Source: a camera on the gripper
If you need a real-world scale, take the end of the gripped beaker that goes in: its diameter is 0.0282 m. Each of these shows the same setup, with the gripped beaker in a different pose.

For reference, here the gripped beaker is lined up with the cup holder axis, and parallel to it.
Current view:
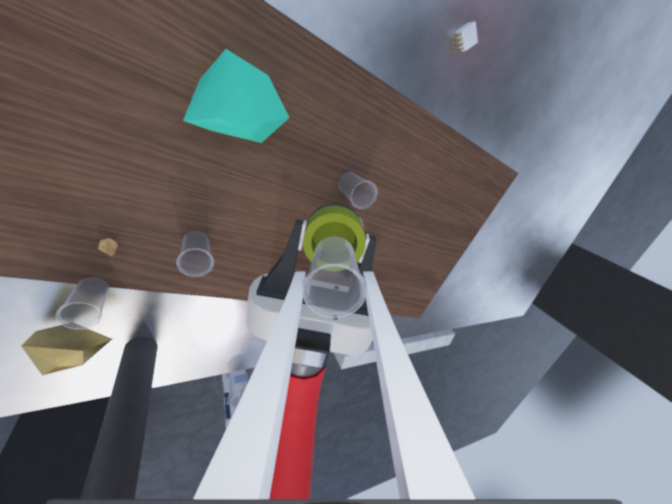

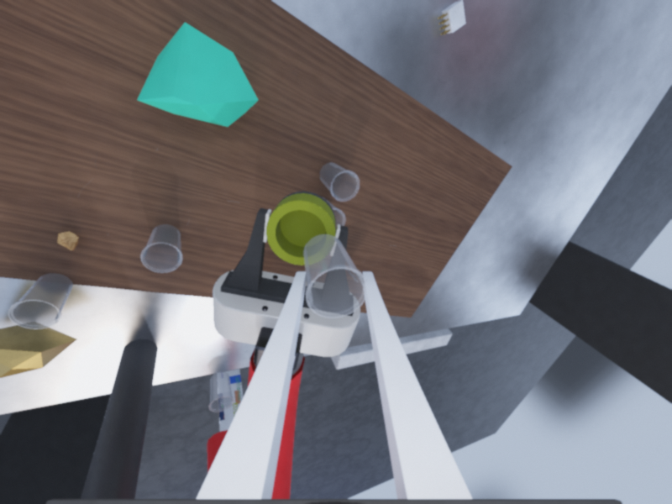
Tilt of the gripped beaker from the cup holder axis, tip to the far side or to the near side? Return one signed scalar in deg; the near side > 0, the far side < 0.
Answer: +2
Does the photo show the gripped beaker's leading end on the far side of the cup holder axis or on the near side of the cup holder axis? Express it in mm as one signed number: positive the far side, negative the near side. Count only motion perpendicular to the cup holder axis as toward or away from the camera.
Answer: +8.2
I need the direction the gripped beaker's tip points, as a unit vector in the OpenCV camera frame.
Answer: [-0.20, -0.48, 0.85]
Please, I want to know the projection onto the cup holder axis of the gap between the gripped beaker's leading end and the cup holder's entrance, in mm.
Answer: 4.5 mm

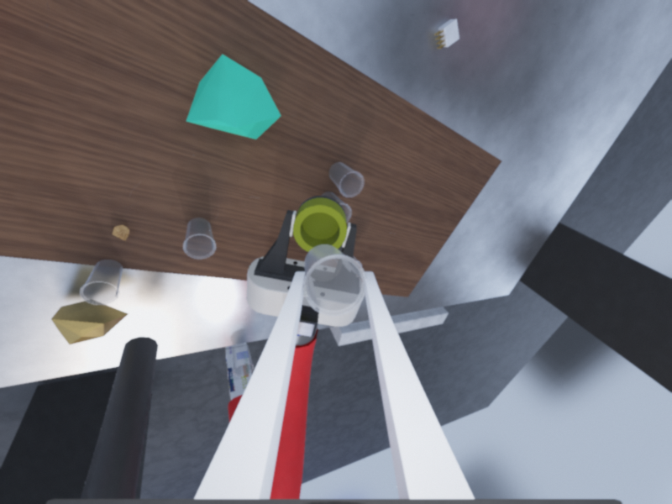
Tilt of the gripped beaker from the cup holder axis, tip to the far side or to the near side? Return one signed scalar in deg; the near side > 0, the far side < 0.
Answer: -17
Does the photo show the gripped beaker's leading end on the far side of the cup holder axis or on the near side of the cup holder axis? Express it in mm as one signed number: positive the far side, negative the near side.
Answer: -2.0
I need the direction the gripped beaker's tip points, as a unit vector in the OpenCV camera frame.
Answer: [-0.17, -0.22, 0.96]
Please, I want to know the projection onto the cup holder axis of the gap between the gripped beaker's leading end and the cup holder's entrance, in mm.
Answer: 58.5 mm

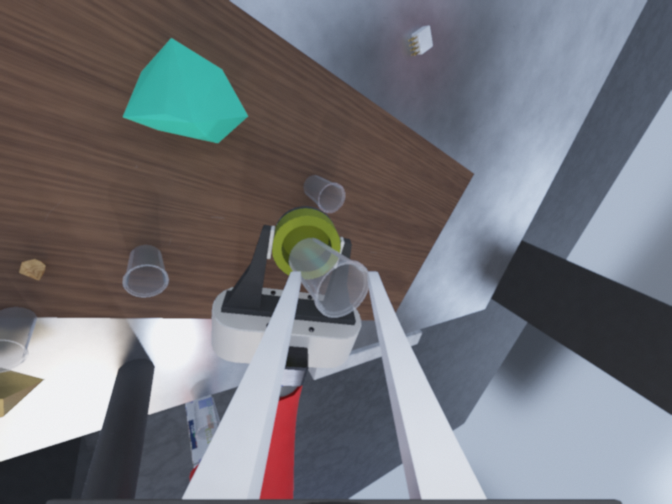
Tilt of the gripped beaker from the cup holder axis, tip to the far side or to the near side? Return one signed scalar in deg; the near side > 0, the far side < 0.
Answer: +4
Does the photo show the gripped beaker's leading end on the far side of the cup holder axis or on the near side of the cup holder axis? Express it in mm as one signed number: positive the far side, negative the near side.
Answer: +3.5
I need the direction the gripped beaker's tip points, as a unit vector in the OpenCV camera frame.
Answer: [-0.50, -0.38, 0.78]
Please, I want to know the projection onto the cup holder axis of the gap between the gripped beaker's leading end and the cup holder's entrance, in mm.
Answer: 5.6 mm

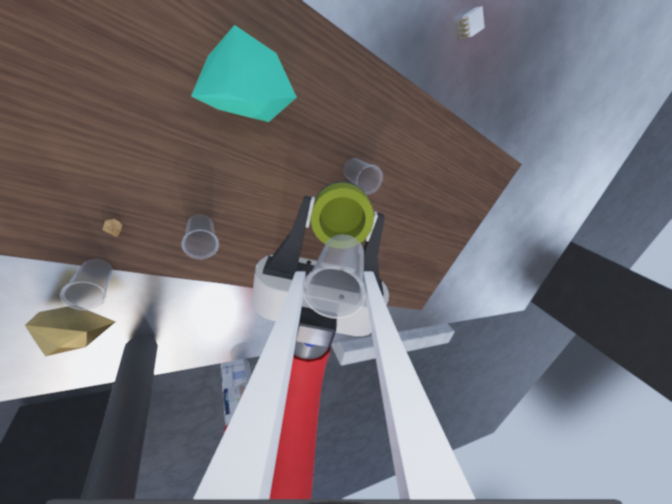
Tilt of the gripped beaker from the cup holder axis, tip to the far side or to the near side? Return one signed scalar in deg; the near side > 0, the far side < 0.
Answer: +3
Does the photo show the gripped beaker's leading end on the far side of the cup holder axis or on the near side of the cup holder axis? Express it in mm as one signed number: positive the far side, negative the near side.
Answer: +14.8
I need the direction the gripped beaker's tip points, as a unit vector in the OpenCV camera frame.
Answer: [0.15, -0.48, 0.87]
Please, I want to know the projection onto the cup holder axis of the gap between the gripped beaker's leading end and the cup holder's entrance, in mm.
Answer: 27.3 mm
